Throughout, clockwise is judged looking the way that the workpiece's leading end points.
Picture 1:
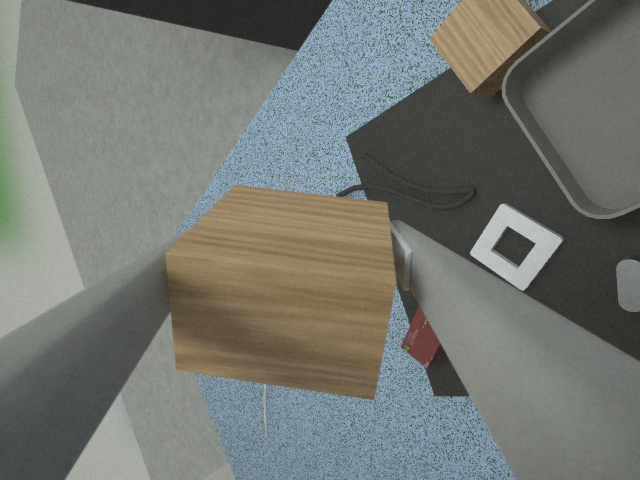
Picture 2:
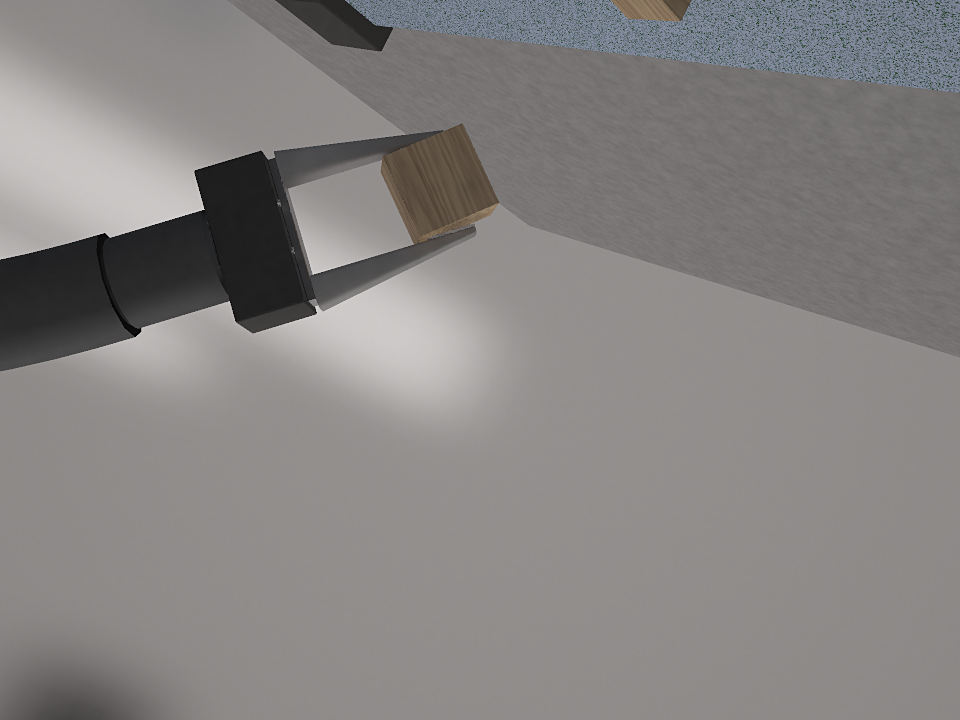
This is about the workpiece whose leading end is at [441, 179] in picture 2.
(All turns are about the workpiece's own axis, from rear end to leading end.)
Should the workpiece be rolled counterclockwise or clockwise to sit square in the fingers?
counterclockwise
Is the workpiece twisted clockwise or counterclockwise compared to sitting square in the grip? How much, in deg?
9 degrees clockwise
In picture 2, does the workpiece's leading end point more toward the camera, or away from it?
toward
